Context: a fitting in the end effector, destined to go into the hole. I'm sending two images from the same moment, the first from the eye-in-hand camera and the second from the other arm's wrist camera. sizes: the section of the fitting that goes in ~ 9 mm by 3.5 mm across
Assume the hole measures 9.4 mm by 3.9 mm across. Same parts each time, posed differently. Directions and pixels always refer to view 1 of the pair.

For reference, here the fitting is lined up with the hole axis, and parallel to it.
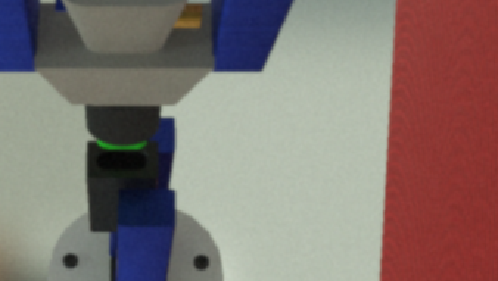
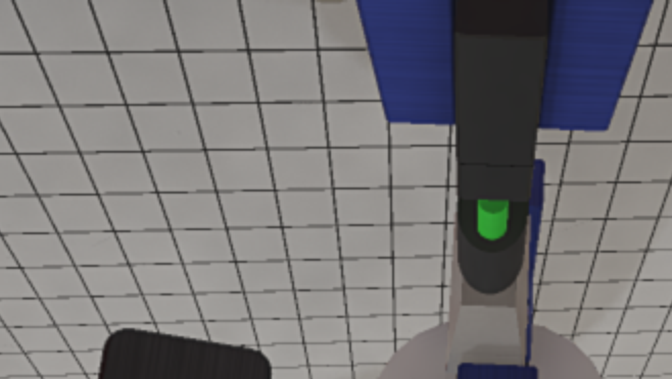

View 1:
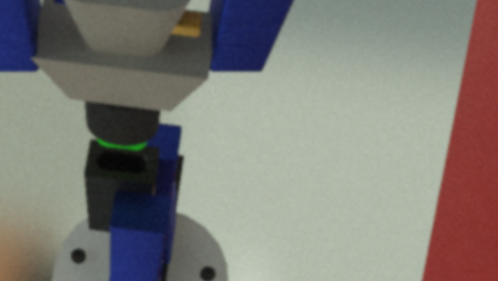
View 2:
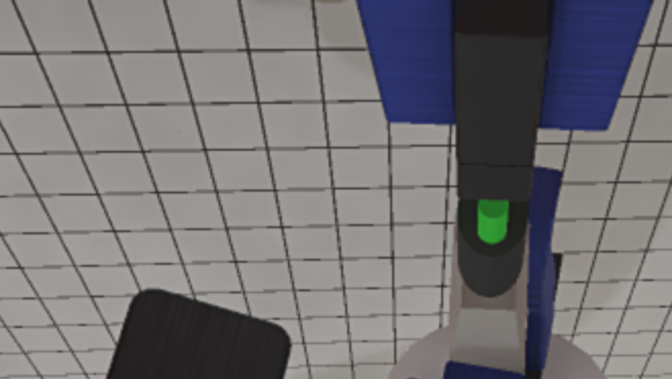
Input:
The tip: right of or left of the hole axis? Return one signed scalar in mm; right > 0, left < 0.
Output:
-0.1
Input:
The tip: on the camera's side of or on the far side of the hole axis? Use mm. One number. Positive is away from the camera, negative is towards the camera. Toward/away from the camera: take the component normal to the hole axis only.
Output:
0.0
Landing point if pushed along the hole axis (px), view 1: [121, 161]

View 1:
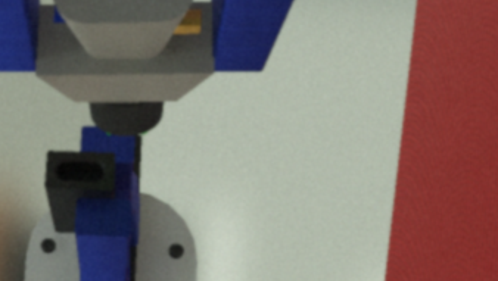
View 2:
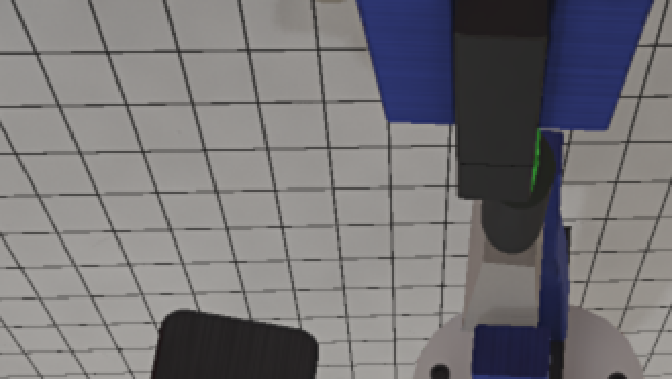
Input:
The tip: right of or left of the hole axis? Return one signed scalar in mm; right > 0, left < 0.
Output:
+9.1
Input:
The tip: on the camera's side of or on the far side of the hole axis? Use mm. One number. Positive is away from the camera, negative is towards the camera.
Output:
+2.8
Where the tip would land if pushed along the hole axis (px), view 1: [126, 154]

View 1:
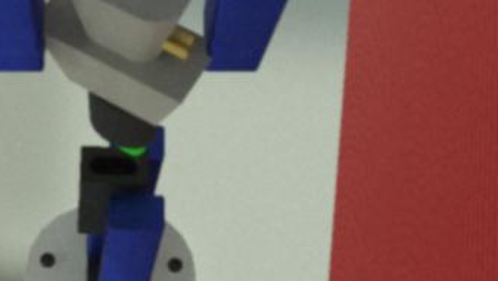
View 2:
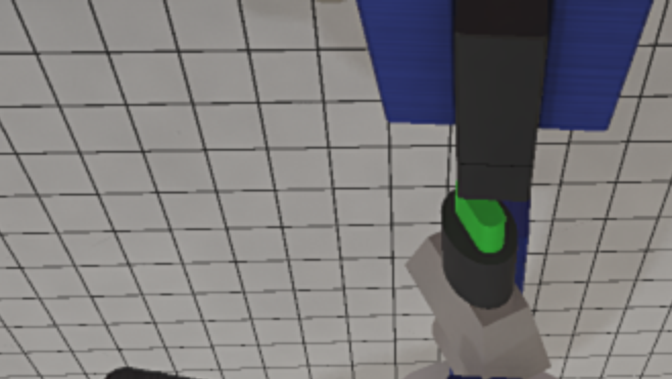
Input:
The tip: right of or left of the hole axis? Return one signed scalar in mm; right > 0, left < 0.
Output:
+0.9
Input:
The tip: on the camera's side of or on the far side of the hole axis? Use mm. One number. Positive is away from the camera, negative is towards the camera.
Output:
-1.5
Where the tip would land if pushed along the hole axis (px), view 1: [118, 172]

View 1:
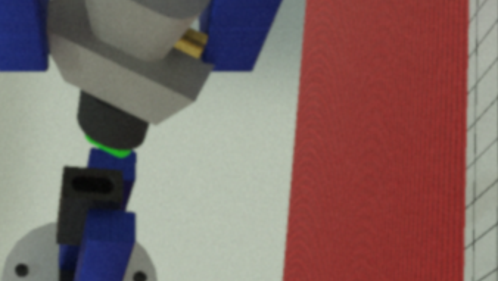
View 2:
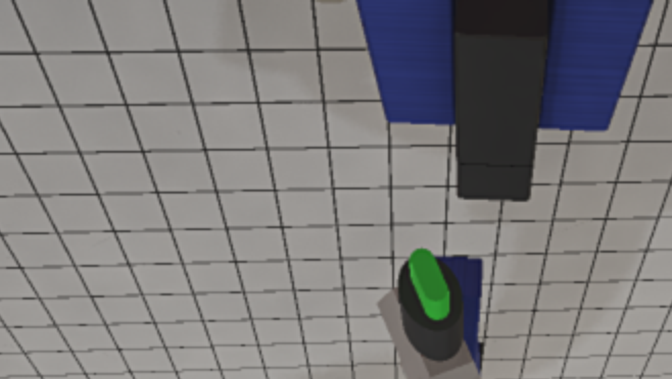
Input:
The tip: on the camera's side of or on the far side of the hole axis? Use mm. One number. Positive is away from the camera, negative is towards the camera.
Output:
-8.3
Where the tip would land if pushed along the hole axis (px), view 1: [91, 217]

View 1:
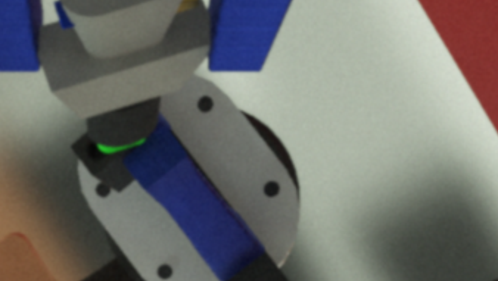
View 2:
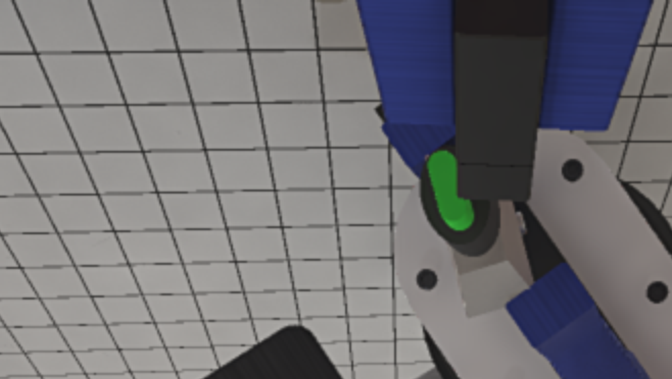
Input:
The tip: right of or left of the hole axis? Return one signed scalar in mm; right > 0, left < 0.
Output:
+5.6
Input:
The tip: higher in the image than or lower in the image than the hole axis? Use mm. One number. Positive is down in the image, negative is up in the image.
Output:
+2.9
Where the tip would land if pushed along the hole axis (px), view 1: [135, 153]
